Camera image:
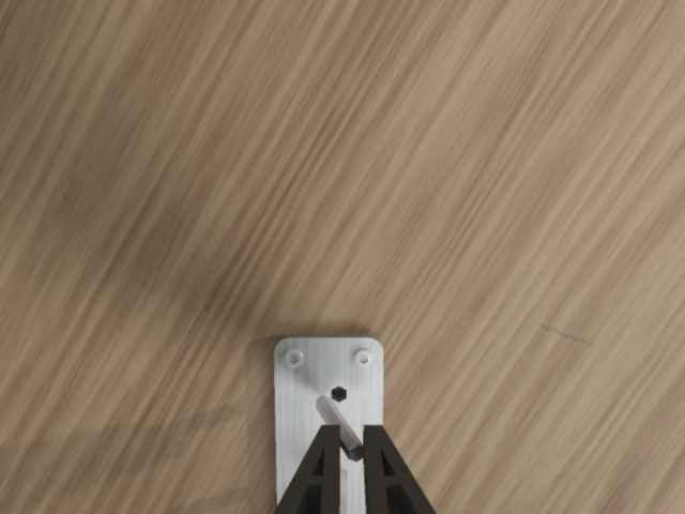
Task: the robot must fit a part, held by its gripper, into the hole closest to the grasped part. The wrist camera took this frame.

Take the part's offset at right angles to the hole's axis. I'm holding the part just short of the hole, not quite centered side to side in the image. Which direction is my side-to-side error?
Leftward.
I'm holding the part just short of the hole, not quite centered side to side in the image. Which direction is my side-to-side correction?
Rightward.
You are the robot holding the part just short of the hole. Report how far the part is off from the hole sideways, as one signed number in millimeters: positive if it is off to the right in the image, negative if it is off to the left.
-4 mm
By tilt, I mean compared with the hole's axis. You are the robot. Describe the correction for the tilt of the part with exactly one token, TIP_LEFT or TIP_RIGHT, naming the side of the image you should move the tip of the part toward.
TIP_RIGHT
